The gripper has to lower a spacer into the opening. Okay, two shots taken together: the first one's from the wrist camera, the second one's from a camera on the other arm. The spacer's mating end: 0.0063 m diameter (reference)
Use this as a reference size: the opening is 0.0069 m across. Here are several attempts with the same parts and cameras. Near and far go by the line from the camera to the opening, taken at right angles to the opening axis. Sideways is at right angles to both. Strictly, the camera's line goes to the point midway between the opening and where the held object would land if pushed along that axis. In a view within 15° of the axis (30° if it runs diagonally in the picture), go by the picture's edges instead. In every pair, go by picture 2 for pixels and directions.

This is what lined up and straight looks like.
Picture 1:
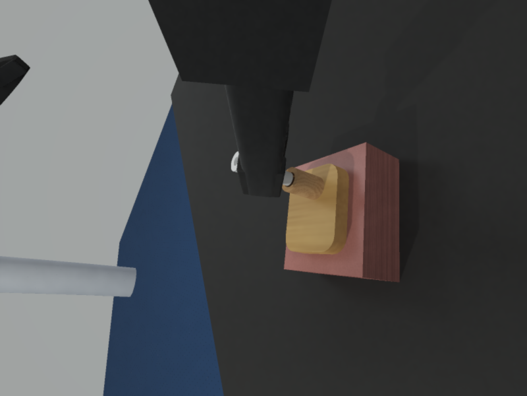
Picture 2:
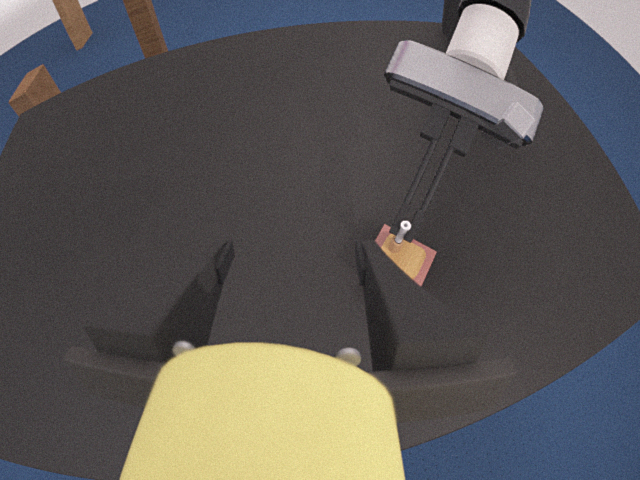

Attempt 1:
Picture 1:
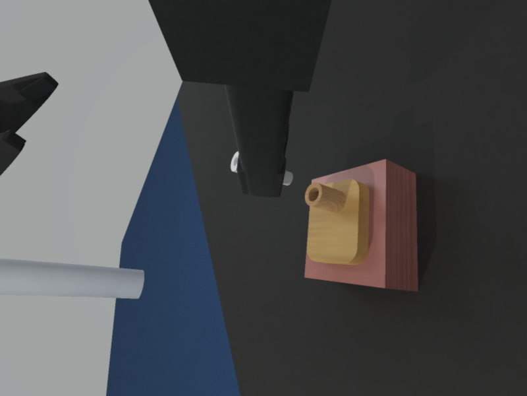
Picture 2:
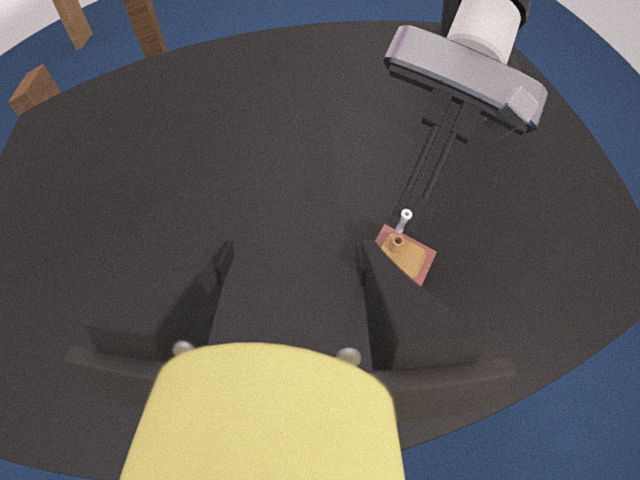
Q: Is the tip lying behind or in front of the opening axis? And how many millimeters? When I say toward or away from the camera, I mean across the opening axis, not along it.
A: behind, 0.3 mm
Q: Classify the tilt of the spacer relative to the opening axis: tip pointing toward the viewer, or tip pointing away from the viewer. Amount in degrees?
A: away, 1°
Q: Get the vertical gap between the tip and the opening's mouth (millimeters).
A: 15.9 mm

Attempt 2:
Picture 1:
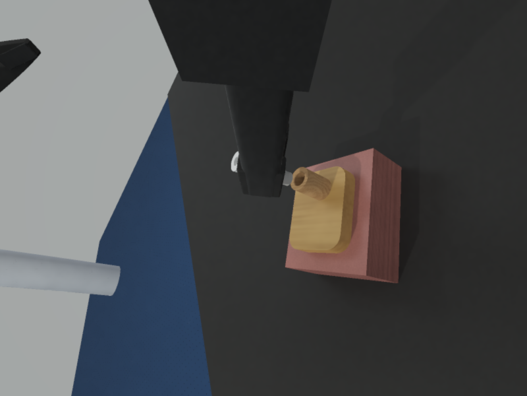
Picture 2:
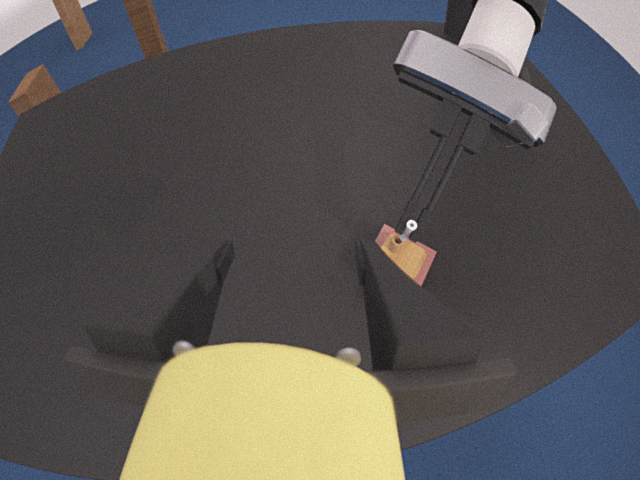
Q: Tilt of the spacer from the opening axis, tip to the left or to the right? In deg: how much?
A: left, 3°
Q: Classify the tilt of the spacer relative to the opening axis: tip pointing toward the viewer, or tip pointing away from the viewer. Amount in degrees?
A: away, 3°
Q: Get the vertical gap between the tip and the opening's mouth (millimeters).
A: 6.9 mm

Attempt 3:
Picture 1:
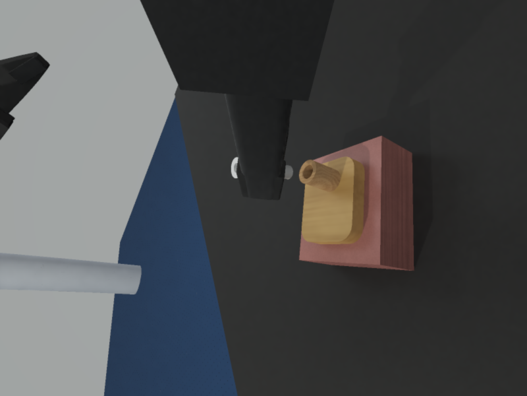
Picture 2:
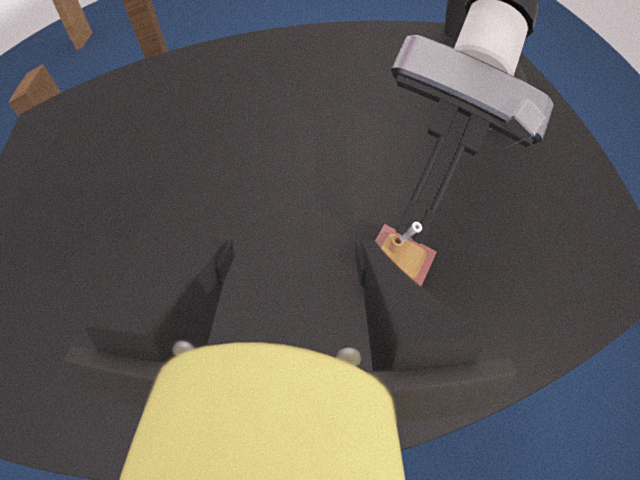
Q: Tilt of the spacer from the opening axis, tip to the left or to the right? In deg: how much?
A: left, 13°
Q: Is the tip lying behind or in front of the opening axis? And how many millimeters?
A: in front, 1.9 mm
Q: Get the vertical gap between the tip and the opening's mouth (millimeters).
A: 9.7 mm

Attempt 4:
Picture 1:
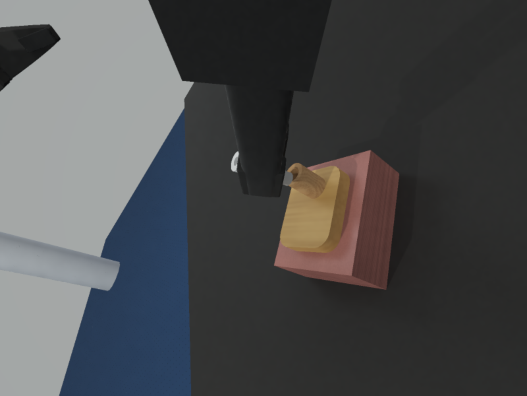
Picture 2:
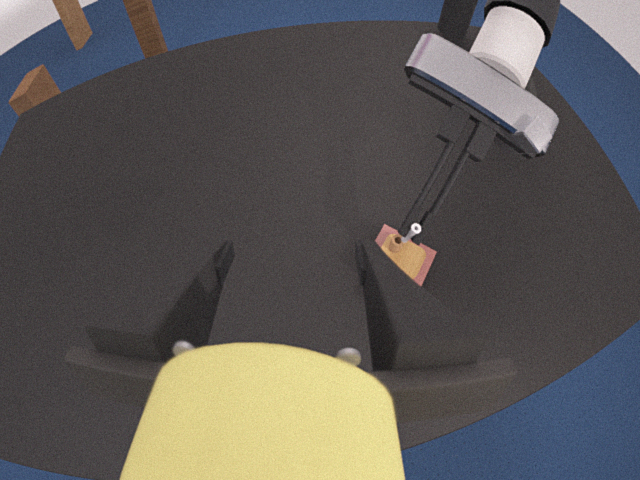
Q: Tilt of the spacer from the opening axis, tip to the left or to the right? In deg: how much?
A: left, 9°
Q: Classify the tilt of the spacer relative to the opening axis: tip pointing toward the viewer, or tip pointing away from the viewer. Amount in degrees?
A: away, 2°
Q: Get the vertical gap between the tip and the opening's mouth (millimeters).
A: 3.3 mm
